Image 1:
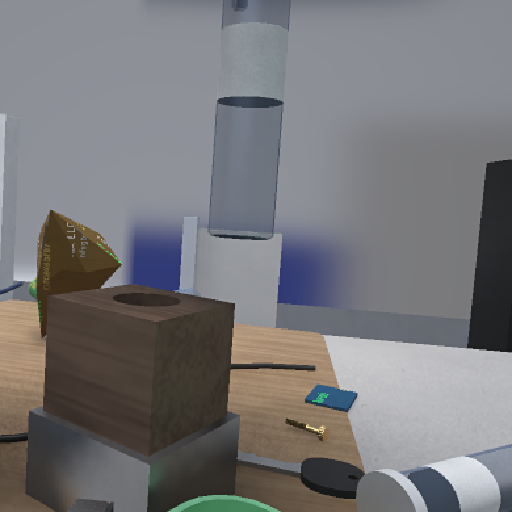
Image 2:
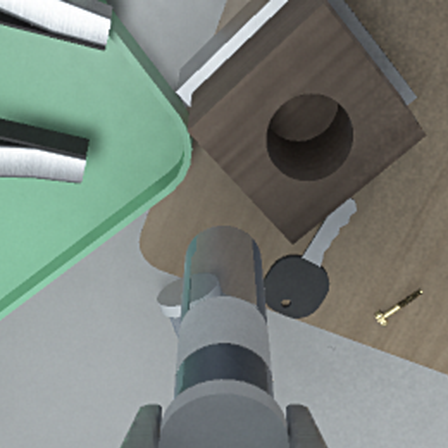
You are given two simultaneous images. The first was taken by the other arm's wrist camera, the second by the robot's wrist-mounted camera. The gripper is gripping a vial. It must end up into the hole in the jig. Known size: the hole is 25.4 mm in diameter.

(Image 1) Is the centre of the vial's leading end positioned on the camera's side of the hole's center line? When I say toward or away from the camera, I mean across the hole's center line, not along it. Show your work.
Image 1: leading end at [240, 237], hole at [146, 299]
Image 2: leading end at [223, 260], hole at [309, 138]
Let g be the gap along the axis, d the offset away from image 1's camera, and s the offset to the right in image 1
s ≈ 31.1 mm
In image 1 it looks 22.1 mm out along the axis: 0.98 g + 0.19 d - 0.01 s = 22.1
In image 2 it looks -31.9 mm across the axis (right is positive): 0.86 d - 0.52 s = -31.9
Solving: g = 26.4 mm, d = -18.3 mm
Answer: Yes
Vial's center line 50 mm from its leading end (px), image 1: [250, 83]
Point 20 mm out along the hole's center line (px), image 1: [149, 245]
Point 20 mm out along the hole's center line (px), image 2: [315, 160]
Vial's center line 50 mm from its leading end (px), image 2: [223, 349]
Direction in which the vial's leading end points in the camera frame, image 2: [0.00, -0.56, 0.83]
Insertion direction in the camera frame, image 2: [0.00, -0.56, 0.83]
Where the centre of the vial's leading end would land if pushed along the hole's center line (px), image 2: [223, 224]
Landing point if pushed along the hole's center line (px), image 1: [234, 316]
